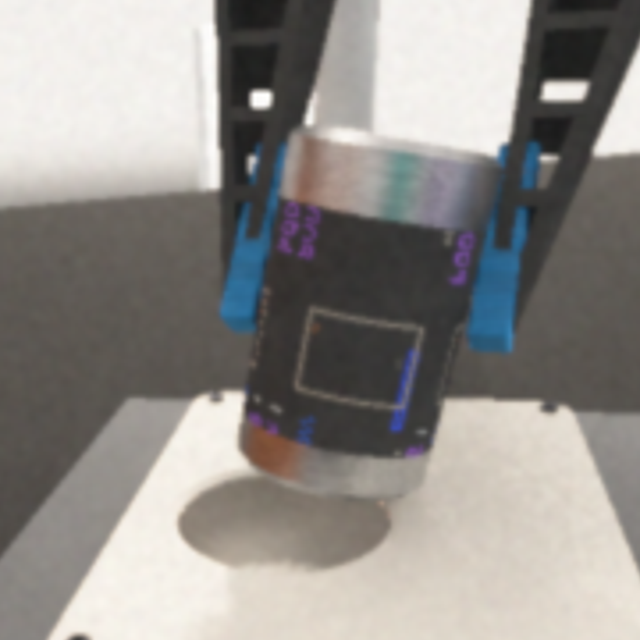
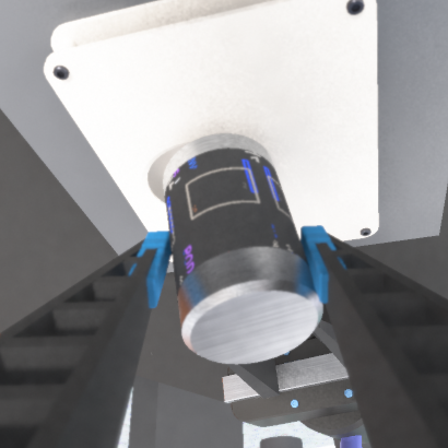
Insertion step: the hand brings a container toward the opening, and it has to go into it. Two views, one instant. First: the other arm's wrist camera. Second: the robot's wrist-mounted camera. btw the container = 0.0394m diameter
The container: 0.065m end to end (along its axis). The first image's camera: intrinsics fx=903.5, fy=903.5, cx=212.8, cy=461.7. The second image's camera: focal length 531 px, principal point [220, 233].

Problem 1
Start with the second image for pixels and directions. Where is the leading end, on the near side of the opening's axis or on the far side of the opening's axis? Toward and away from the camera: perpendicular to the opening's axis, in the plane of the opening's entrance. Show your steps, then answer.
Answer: The second image: leading end at [218, 175], opening at [204, 184]
The first image: leading end at [327, 467], opening at [282, 513]
Let g be the gap along the axis, d the offset away from the second image's camera, and s the offset to the right in the second image
s ≈ 5.1 mm
In the second image it looks -3.1 mm out along the axis: 0.78 g + 0.63 d - 0.01 s = -3.1
In the first image it looks 9.5 mm out along the axis: 0.88 g - 0.43 d - 0.18 s = 9.5
Solving: g = 5.9 mm, d = -12.1 mm
Answer: Near side

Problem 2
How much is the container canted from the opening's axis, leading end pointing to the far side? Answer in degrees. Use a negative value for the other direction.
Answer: 9

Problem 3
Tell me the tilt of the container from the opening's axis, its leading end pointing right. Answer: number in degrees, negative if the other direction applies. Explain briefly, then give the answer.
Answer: Leading end at [218, 175]
50 mm back along its center line: [244, 287]
If it were straight, that would be at [219, 303]
The difference has a component of 23.9 px right
At about 3.37 px/mm, that's 23.9 / 3.37 = 7.1 mm
Its tail end leans asin(7.1 / 50) = 8° that way, so its leading end points left
Answer: -8

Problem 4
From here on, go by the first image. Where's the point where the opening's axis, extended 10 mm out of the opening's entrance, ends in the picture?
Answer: [282, 468]

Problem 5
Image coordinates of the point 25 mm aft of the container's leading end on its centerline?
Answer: [352, 350]

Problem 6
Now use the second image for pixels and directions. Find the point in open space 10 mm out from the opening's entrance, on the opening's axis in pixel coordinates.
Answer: [204, 205]

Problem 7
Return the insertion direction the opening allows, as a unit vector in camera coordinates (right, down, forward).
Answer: [-0.01, -0.83, 0.55]

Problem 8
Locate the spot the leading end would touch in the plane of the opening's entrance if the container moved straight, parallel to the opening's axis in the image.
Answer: [217, 163]

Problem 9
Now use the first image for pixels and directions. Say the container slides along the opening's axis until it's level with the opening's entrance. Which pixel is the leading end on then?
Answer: [327, 492]
